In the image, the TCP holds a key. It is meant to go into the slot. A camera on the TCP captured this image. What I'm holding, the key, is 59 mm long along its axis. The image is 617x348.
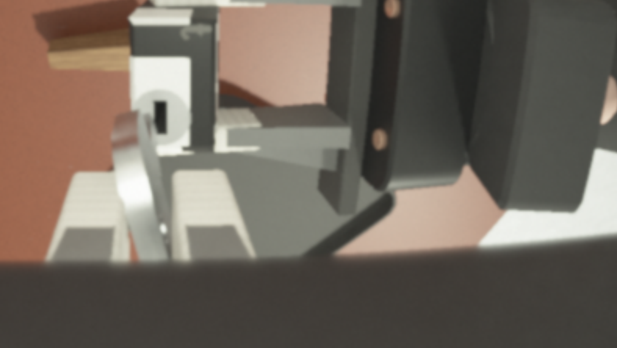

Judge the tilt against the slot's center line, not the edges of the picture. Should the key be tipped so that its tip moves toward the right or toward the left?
Its tip should move toward the right.
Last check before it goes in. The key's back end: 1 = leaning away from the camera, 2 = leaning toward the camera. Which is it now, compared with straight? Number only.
2
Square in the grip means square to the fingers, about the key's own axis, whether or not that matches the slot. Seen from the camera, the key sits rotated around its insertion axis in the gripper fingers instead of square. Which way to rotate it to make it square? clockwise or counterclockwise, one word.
clockwise
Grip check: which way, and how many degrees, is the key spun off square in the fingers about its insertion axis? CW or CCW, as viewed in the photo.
CCW 14°
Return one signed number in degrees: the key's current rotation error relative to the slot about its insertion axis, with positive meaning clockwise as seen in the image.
-14
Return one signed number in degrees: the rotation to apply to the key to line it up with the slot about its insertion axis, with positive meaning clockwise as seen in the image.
14
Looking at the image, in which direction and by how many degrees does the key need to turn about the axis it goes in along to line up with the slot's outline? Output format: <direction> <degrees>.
clockwise 14
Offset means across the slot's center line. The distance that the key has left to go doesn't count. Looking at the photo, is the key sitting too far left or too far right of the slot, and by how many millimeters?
Too far left, 2 mm
